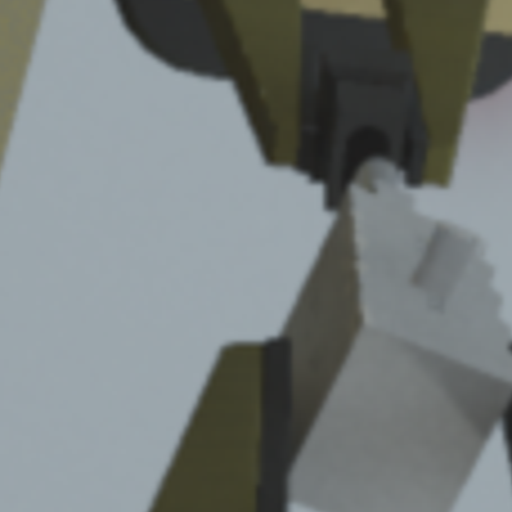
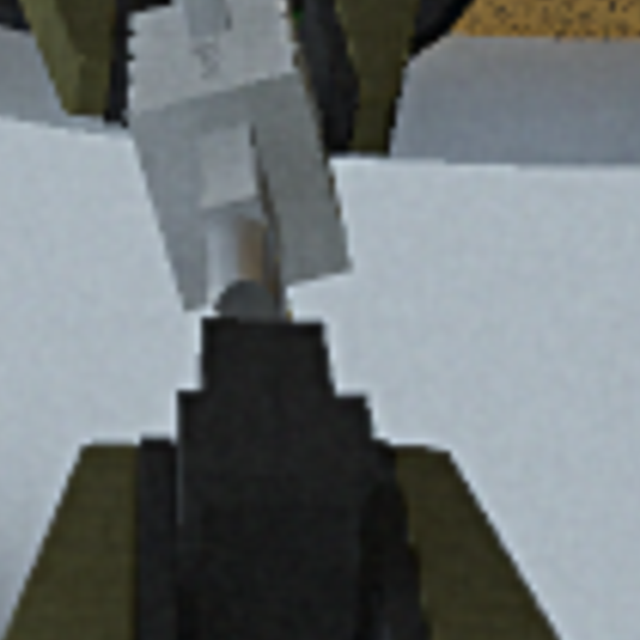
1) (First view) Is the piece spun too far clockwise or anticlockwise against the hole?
clockwise
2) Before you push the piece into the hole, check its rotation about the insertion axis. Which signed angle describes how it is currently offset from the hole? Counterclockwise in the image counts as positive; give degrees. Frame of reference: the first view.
-16.3°
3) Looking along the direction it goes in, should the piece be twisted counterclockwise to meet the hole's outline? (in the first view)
Yes.
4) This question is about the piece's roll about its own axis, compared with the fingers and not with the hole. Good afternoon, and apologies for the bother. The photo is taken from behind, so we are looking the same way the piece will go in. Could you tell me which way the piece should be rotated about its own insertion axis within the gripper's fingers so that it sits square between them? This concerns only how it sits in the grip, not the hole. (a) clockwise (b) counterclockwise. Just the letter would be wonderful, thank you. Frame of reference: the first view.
b
